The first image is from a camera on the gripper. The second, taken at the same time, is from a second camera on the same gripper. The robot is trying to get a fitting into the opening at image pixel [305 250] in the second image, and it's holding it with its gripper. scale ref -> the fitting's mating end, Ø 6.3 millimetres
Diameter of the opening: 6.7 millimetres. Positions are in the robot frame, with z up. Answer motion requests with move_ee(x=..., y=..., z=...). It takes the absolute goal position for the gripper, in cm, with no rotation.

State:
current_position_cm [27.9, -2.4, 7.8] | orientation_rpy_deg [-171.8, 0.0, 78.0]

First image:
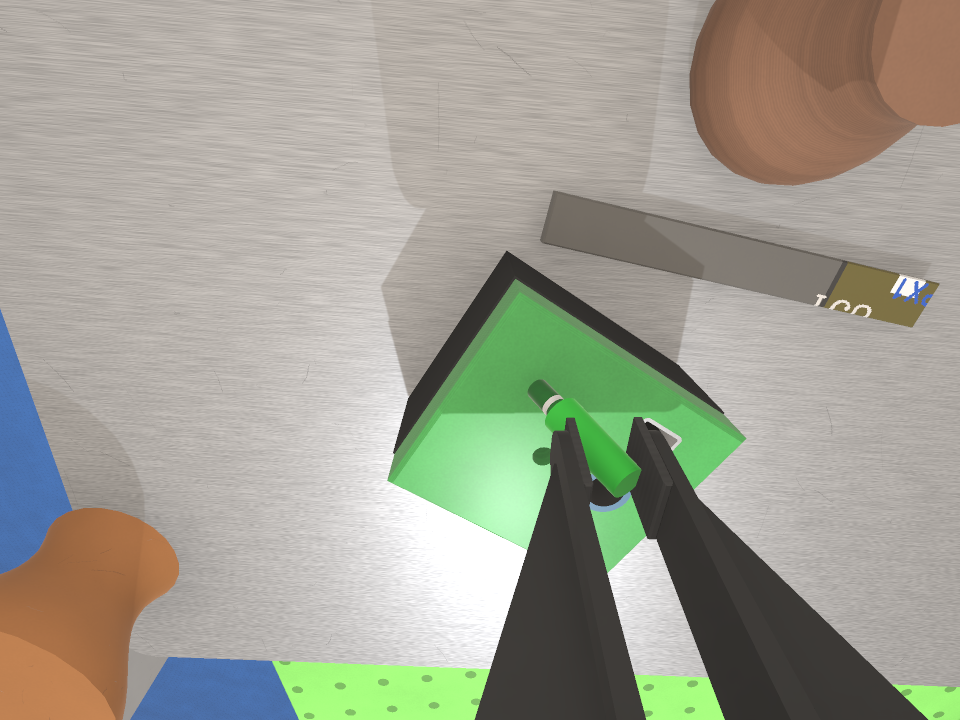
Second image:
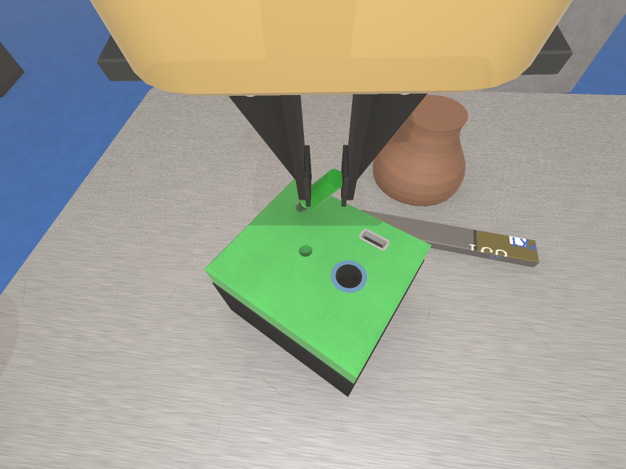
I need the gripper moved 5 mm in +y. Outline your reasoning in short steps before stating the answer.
Now at [27.9, -2.4, 7.8]
Move by [0.0, 0.5, 0.0]
x: 27.9 + 0.0 = 27.9
y: -2.4 + 0.5 = -1.9
z: 7.8 + 0.0 = 7.8
Answer: move_ee(x=27.9, y=-1.9, z=7.8)
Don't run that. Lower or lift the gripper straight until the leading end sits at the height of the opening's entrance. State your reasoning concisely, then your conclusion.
Now at [27.9, -2.4, 7.8]
Move by [0.0, 0.0, -0.3]
x: 27.9 + 0.0 = 27.9
y: -2.4 + 0.0 = -2.4
z: 7.8 - 0.3 = 7.5
Answer: move_ee(x=27.9, y=-2.4, z=7.5)
